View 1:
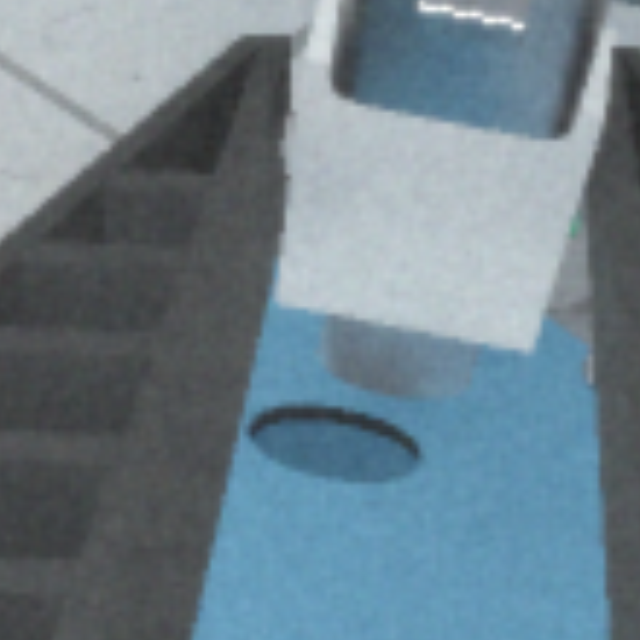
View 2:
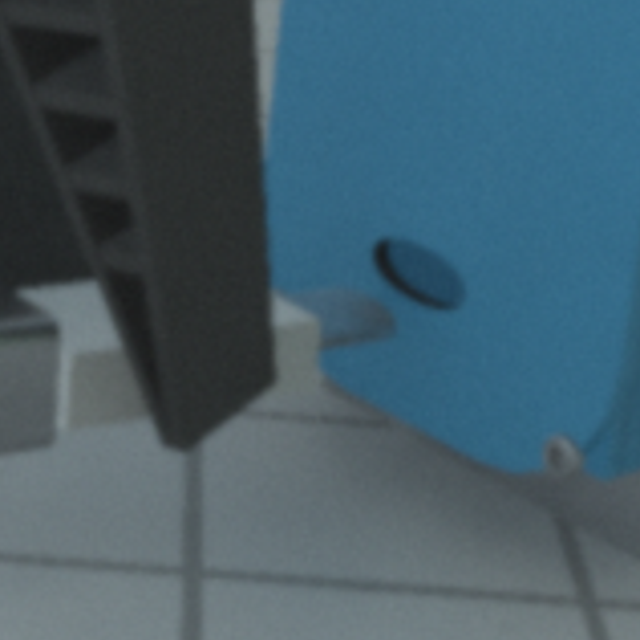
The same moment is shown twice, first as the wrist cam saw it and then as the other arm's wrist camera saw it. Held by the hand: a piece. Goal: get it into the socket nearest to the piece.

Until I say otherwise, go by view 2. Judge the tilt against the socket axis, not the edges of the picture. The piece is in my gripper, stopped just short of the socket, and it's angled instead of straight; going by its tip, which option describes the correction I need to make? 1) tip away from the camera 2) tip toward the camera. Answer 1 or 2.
1

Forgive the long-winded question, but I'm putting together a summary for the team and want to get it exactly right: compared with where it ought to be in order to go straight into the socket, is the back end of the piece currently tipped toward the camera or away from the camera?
Away

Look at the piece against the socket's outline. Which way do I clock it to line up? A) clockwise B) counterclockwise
A

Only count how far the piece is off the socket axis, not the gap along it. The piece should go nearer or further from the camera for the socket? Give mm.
Nearer, 5.8 mm.

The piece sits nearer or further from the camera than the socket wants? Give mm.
Further, 5.8 mm.

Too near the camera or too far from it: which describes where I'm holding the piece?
Too far from it.

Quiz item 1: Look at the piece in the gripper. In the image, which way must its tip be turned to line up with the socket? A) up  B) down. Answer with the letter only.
A

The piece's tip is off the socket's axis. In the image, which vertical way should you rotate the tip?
Up

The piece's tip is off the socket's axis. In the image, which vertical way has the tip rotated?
Down

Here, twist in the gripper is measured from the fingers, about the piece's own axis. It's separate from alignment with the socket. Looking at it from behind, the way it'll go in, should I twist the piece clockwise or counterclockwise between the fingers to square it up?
counterclockwise

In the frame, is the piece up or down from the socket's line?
It's down from the line in the frame.
